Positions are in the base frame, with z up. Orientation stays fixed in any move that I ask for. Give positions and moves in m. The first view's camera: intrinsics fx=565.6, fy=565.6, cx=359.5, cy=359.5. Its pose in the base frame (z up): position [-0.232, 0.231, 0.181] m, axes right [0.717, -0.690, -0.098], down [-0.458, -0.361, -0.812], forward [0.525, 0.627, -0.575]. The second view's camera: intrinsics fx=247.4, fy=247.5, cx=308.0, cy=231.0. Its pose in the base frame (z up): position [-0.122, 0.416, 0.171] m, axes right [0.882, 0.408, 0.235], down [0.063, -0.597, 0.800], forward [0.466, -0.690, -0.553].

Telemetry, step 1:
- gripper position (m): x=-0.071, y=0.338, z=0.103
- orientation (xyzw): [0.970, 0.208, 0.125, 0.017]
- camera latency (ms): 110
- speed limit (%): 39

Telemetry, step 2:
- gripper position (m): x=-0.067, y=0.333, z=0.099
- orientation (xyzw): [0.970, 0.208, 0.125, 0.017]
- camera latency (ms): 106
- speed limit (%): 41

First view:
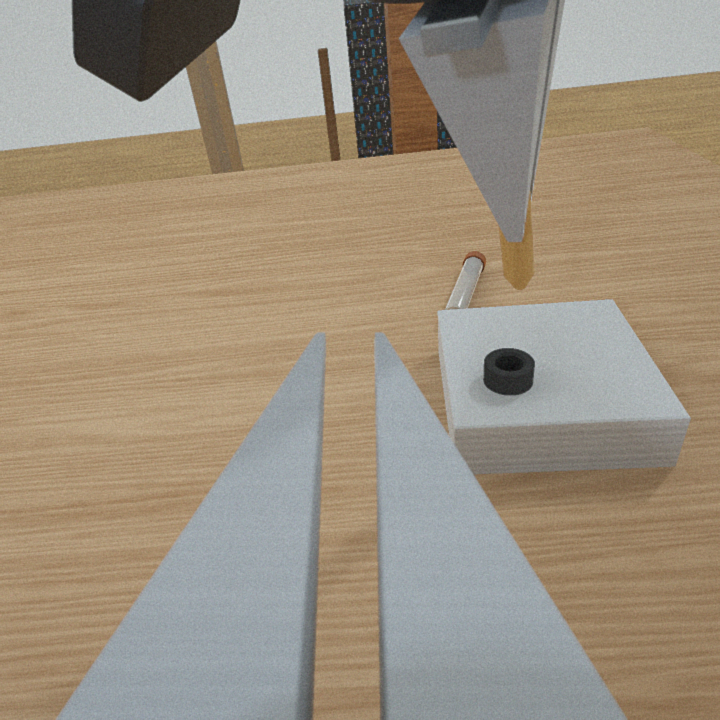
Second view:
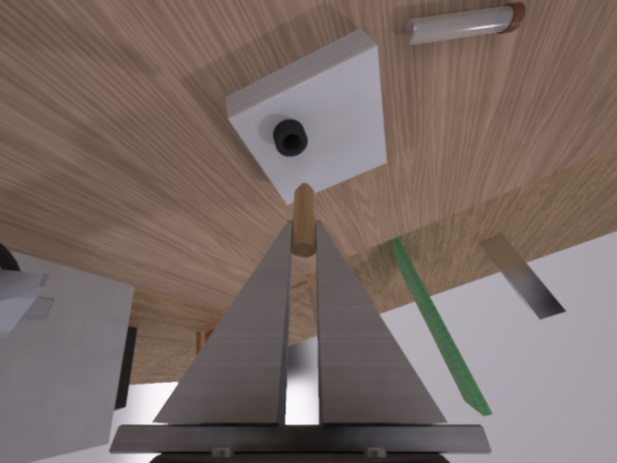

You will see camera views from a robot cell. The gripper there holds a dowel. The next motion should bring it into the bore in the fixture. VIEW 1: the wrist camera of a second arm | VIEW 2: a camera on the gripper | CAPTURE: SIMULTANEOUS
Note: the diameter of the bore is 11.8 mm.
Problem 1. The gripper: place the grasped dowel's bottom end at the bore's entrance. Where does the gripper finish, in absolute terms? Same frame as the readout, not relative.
x=-0.068, y=0.335, z=0.063
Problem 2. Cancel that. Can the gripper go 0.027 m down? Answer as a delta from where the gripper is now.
x=0.000, y=0.000, z=-0.027
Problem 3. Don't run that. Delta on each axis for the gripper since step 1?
x=0.004, y=-0.005, z=-0.004
